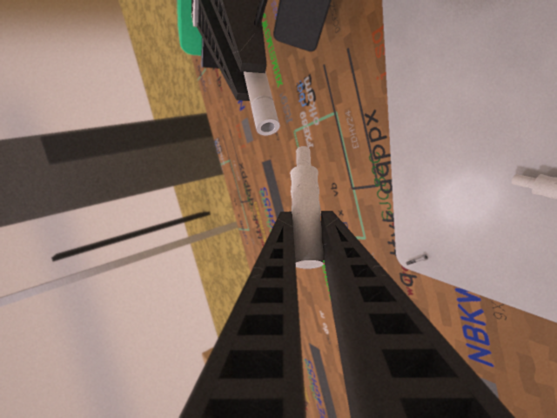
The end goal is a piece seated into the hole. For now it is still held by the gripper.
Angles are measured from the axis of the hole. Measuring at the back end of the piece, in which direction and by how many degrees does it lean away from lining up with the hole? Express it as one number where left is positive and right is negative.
+10.9°
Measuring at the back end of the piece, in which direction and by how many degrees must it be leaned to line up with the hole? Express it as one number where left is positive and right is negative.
-10.9°
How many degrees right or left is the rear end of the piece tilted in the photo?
10.9° left.
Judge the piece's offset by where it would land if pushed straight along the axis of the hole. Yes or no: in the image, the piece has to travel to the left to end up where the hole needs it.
Yes
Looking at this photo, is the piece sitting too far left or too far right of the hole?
It's sitting too far right.
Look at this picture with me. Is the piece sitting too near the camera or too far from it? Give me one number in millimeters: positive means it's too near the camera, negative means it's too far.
-3.5 mm
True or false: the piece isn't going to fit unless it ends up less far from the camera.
True
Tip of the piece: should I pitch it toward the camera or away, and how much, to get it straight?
Toward, 3.4°
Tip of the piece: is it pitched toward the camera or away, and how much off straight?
Away, 3.4°
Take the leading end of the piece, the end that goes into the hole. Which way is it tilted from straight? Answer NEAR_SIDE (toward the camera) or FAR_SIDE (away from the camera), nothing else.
FAR_SIDE
